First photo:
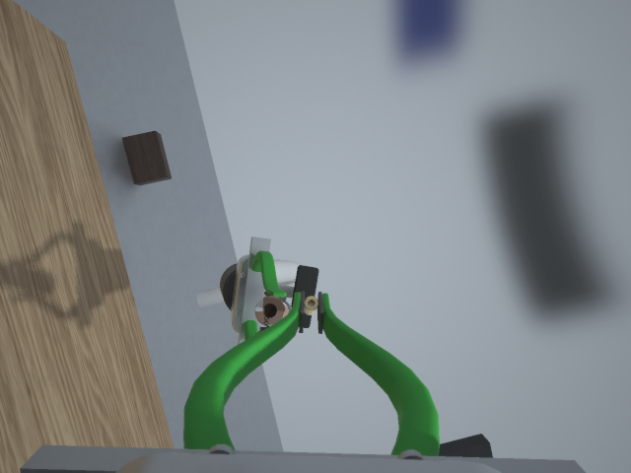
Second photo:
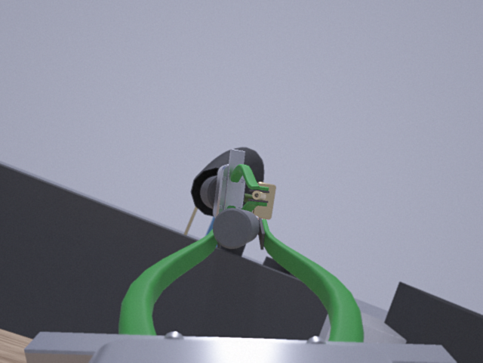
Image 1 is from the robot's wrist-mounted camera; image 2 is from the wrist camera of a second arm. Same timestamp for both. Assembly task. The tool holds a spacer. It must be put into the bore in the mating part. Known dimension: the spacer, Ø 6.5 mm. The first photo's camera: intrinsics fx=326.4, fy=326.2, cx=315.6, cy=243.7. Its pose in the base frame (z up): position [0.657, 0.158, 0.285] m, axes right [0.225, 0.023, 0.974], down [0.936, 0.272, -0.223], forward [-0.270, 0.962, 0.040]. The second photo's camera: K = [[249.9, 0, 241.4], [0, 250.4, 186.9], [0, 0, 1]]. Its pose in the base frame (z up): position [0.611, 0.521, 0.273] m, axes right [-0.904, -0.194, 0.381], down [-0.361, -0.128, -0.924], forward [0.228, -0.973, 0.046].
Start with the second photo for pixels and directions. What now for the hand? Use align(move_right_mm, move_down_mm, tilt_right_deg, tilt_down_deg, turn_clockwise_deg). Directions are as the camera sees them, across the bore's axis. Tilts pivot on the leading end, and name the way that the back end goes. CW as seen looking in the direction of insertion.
align(-4.2, 22.0, -1, 4, 0)
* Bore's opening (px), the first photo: (269, 310)
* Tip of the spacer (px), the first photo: (309, 309)
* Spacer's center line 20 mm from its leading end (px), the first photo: (310, 305)
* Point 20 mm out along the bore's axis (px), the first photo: (263, 307)
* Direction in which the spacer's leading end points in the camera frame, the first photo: [-0.04, 0.28, 0.96]
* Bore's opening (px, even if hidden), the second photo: (250, 225)
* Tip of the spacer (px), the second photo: (256, 195)
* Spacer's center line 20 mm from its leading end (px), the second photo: (260, 196)
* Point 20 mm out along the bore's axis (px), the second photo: (254, 225)
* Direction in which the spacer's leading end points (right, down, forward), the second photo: [-0.21, -0.06, -0.98]
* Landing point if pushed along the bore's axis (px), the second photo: (255, 194)
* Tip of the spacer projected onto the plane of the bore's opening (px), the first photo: (309, 309)
